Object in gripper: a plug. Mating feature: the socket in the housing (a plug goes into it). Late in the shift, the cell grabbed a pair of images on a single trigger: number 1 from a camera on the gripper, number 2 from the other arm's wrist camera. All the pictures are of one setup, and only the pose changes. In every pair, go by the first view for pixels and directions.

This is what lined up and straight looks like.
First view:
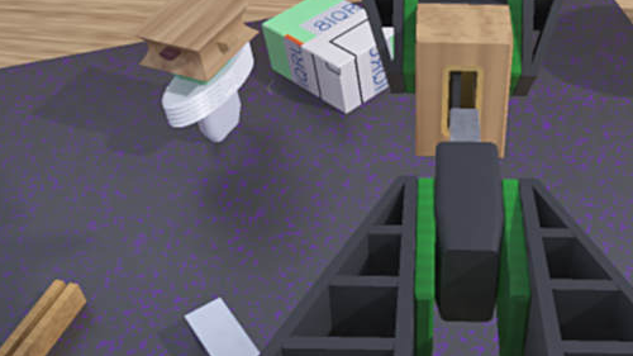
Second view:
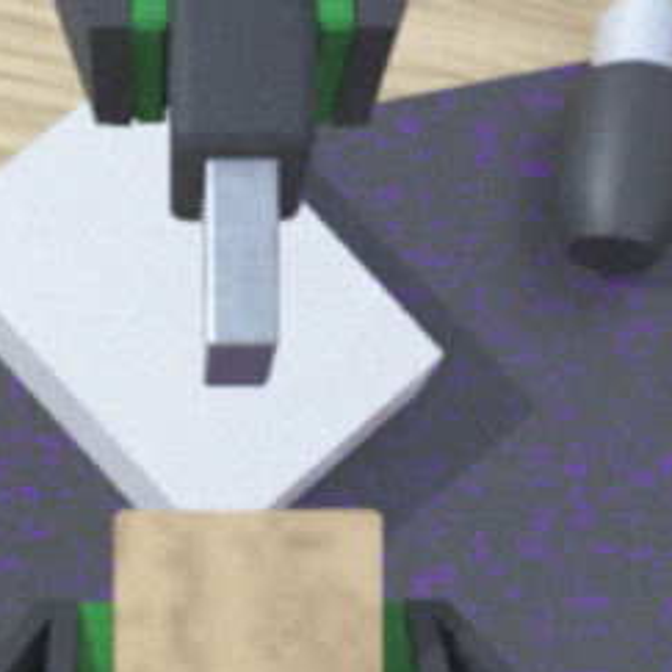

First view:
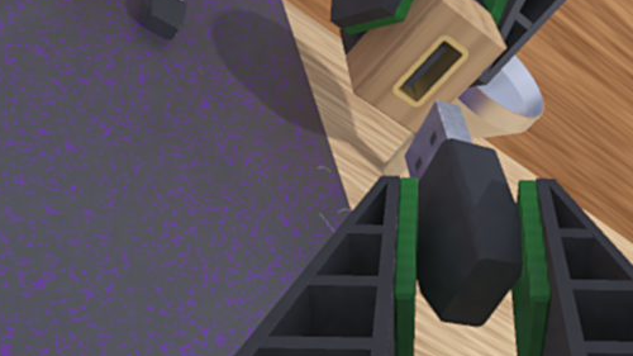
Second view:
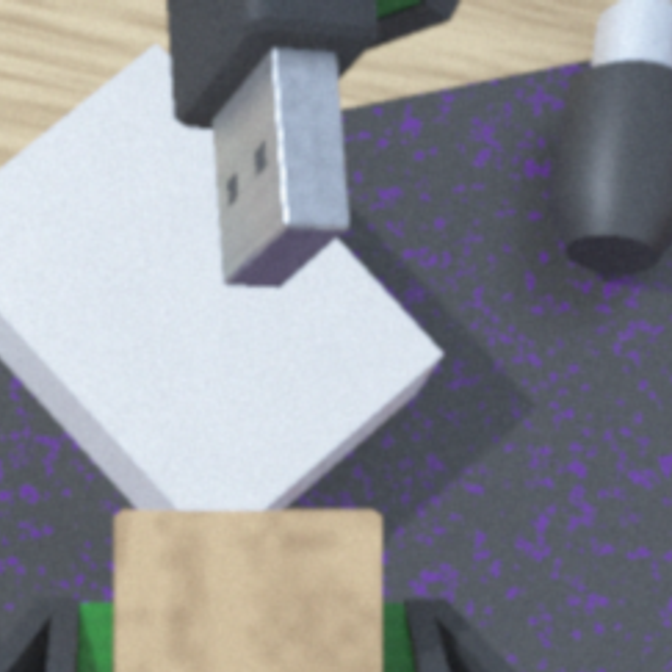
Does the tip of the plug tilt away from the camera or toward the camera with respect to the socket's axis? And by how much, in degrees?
toward, 4 degrees
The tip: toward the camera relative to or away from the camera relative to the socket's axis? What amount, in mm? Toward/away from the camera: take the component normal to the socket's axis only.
toward, 1.8 mm
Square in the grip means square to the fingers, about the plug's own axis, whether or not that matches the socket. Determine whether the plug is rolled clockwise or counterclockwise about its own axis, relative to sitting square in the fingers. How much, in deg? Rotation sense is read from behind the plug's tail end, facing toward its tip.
clockwise, 25 degrees
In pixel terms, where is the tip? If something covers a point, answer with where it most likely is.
[431, 131]

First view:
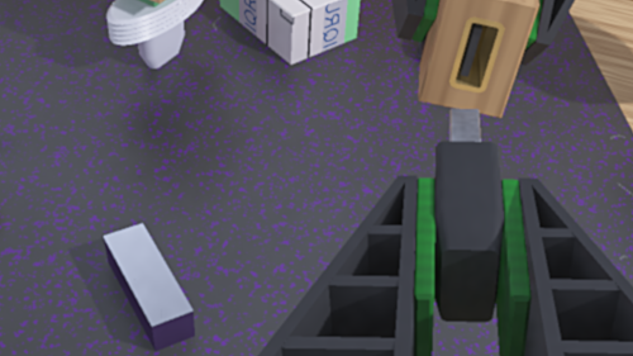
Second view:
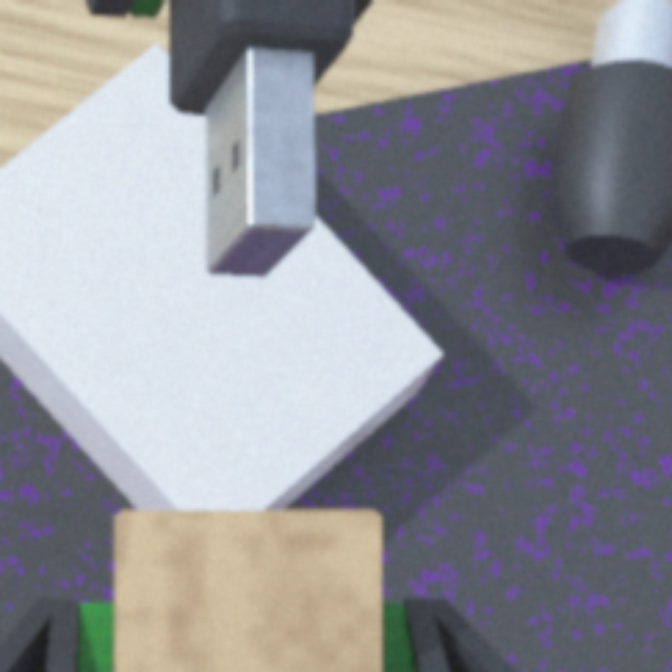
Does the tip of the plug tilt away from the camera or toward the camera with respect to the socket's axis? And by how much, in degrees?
away, 1 degree
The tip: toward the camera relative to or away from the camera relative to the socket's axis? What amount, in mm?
away, 3.7 mm
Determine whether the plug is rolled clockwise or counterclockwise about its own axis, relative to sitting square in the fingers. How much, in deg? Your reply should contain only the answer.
0 degrees
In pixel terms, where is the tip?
[463, 139]

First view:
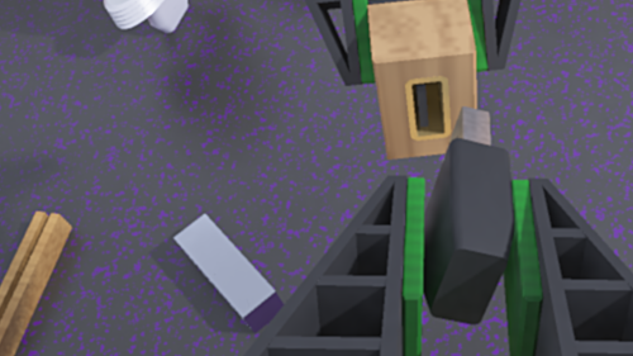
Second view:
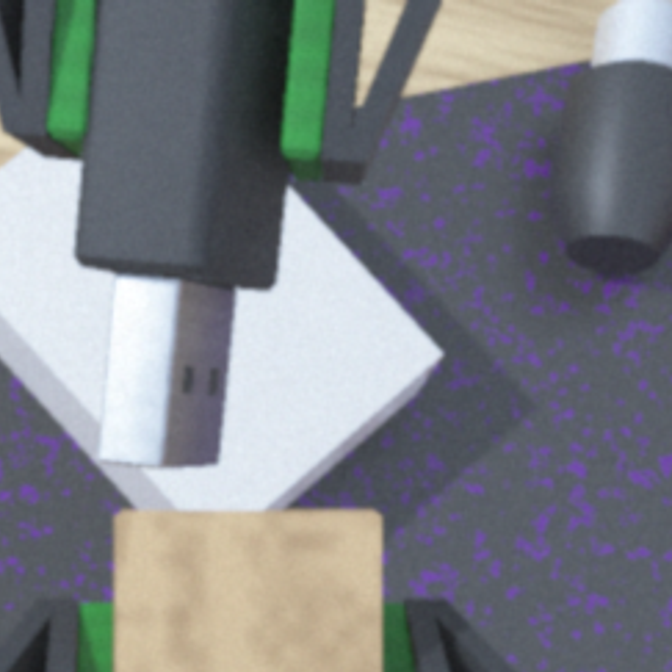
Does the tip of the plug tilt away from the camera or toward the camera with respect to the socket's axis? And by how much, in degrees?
away, 14 degrees
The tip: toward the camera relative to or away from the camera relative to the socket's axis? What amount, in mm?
away, 2.4 mm
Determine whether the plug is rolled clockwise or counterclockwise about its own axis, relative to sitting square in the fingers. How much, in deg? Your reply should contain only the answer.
clockwise, 15 degrees
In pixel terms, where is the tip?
[464, 138]

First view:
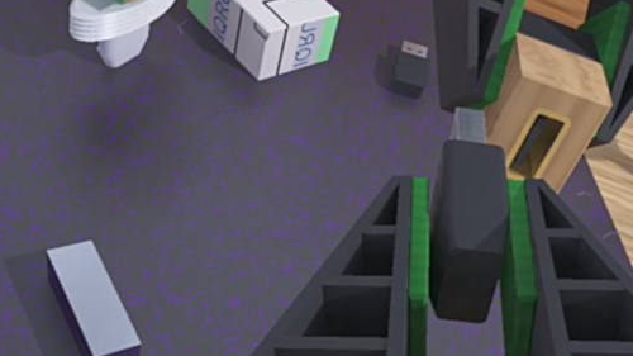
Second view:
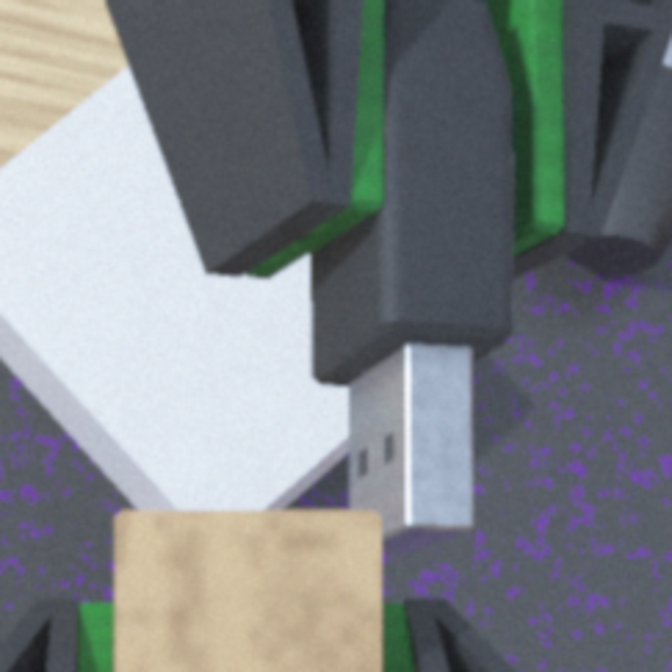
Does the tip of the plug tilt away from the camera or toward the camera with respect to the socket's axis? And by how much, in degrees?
0 degrees
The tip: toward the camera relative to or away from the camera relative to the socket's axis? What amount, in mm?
toward, 2.9 mm
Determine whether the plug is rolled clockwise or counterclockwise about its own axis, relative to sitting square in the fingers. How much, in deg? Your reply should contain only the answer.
clockwise, 8 degrees
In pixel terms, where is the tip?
[463, 139]

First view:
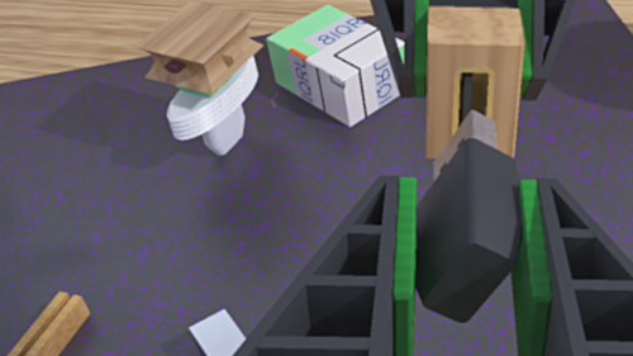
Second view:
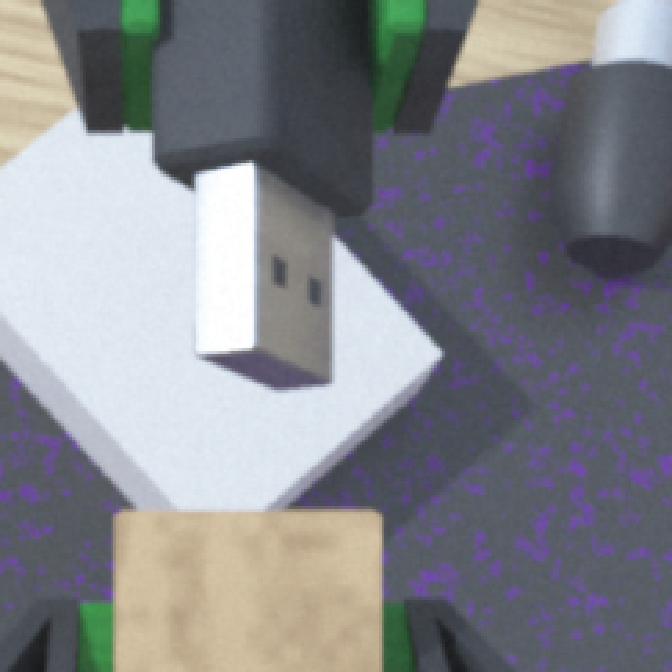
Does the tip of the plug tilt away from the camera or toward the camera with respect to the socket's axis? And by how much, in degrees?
0 degrees
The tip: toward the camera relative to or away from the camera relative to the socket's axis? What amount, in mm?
away, 0.4 mm
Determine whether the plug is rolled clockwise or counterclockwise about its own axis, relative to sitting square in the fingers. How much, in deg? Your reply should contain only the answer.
clockwise, 29 degrees
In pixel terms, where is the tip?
[463, 142]
